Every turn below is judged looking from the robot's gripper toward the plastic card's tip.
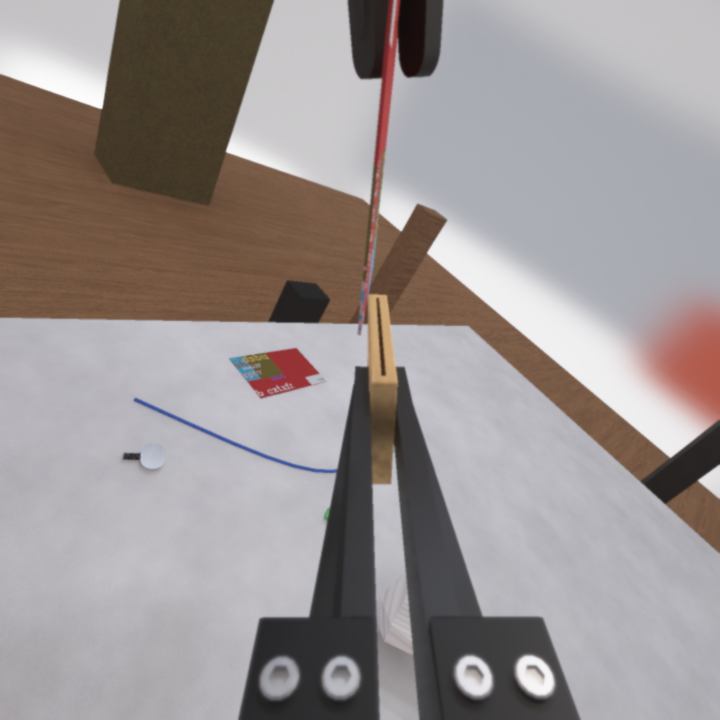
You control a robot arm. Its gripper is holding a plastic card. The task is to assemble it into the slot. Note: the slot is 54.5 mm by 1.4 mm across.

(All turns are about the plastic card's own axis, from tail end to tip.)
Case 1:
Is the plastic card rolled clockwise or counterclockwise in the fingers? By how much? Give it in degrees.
Clockwise, 32°
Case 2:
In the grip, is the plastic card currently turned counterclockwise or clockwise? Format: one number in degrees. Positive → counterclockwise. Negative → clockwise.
-32
